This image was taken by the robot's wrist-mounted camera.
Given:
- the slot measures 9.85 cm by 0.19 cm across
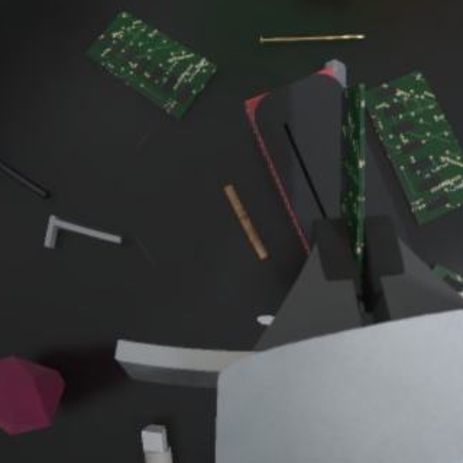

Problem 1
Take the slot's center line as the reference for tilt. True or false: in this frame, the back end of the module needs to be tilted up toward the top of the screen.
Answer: True

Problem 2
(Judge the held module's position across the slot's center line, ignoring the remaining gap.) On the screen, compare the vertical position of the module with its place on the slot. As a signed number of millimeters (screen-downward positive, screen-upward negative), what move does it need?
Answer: +7.6 mm

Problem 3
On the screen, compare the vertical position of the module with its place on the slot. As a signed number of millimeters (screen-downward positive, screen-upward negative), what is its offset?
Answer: -7.6 mm

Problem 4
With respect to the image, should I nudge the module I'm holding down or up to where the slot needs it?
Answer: down

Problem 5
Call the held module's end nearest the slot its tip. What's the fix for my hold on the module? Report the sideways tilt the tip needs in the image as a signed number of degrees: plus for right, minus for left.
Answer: -6°

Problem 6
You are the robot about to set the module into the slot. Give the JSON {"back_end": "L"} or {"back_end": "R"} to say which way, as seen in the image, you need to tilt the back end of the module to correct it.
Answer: {"back_end": "R"}

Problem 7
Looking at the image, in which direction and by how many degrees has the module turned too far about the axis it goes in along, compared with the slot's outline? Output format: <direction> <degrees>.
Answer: clockwise 23

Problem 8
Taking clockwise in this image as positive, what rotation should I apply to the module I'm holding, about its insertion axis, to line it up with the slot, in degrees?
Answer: -23°

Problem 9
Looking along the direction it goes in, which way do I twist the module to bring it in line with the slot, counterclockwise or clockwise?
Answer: Twist it 23° counterclockwise.
